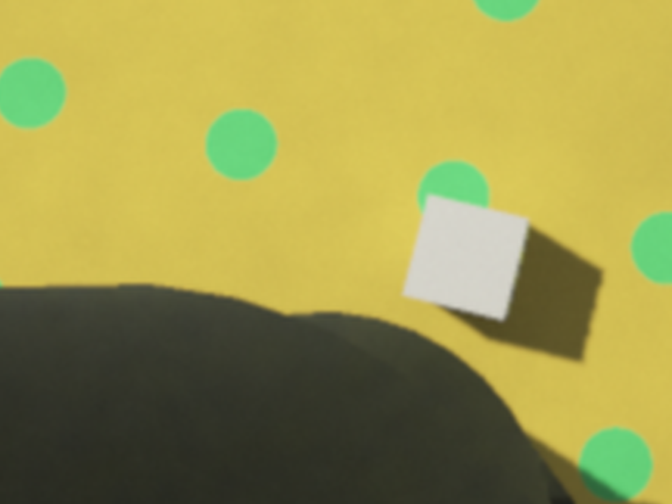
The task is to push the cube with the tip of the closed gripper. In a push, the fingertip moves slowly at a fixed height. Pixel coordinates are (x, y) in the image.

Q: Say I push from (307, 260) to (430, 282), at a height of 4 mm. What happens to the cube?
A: It slides, and turns counterclockwise by about 10° (seen from above).
